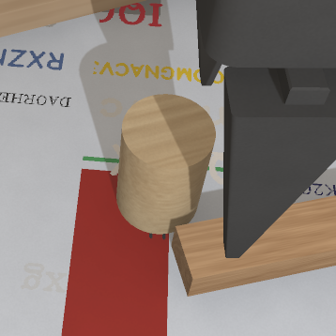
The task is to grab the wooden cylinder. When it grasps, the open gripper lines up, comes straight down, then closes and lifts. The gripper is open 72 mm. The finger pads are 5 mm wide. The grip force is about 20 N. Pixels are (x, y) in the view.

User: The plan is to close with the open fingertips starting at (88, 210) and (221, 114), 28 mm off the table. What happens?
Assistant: It's held firmly, and lifts cleanly.
